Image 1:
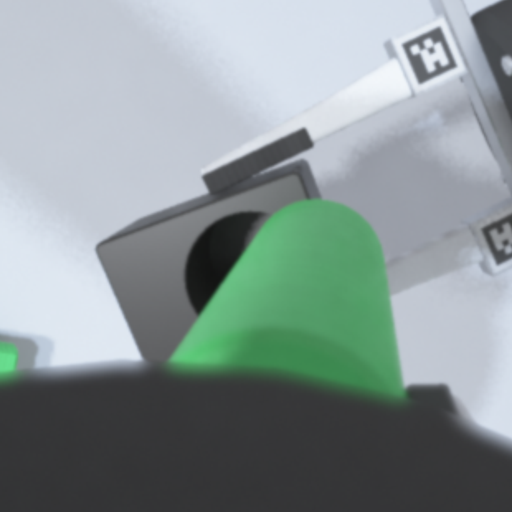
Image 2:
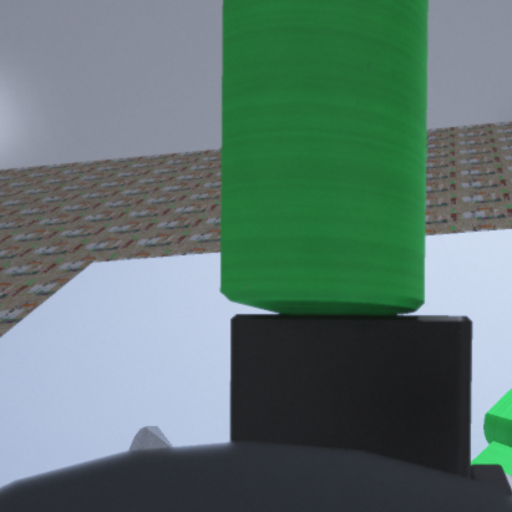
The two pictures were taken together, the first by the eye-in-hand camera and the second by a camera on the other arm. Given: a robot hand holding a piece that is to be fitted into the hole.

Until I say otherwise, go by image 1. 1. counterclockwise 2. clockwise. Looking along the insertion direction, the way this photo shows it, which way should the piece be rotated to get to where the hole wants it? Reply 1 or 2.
1

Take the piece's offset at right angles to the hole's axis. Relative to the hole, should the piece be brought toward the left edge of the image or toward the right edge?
It should be brought toward the left edge.

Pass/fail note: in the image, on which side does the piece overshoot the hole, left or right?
Right

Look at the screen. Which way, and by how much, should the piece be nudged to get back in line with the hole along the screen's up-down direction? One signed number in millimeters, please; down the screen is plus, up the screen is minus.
+3.4 mm

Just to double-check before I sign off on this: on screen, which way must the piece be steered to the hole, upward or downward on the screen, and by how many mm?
Downward, 3.4 mm
